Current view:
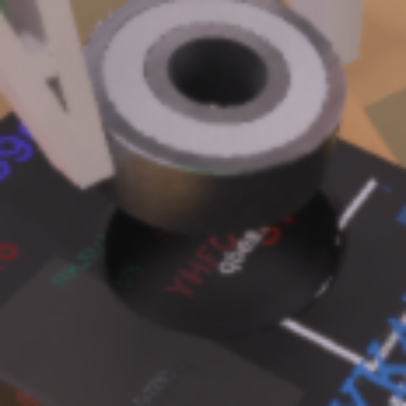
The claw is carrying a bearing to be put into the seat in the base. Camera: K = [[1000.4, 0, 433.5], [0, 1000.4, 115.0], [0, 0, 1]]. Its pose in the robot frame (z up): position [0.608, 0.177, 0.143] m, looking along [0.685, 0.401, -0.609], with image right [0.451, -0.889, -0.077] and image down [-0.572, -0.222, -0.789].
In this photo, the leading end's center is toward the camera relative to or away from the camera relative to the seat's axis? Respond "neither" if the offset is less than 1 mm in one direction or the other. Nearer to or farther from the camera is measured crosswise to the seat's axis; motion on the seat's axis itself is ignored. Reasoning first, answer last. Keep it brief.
Leading end at (209, 136), seat at (225, 232)
Gap along the axis ≈ 17.7 mm
Pushed straight in, it lands at (213, 219)
Its miss has a component of 13.5 px away from the camera
Scale that way ≈ 5.18 px/mm
Offset = 13.5 / 5.18 = 2.6 mm
Final answer: away
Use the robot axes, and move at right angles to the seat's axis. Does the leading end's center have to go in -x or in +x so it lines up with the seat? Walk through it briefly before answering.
Move right ≈ 1.7 mm, along [0.61, -0.77, -0.18]
Move away from the camera ≈ -2.6 mm, along [0.79, 0.59, 0.14]
x: 1.7 × 0.61 + -2.6 × 0.79 = -1.0 mm
Final answer: -x
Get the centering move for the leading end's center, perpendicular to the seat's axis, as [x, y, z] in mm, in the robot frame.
[-1.1, -2.8, -0.7]
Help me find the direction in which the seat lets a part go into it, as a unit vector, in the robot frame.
[0.00, 0.22, -0.97]
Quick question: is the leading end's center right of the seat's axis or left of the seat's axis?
left
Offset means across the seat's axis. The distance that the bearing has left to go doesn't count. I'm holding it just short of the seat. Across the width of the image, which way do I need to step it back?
To the right.
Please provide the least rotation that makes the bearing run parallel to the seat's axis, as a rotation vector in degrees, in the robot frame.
[-8, -1, 0]
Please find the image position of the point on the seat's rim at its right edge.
(341, 225)
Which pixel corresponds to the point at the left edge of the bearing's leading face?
(79, 132)
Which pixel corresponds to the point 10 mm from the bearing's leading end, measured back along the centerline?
(216, 86)
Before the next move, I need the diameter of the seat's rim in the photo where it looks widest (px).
239 px
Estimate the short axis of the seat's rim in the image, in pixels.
182 px
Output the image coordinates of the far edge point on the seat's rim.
(221, 149)
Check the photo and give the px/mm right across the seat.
6.9
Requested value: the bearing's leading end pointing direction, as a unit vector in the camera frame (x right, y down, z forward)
[-0.24, 0.67, 0.70]
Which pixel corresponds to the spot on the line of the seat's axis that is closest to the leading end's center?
(222, 149)
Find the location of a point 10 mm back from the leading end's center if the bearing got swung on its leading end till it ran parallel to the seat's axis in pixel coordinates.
(207, 82)
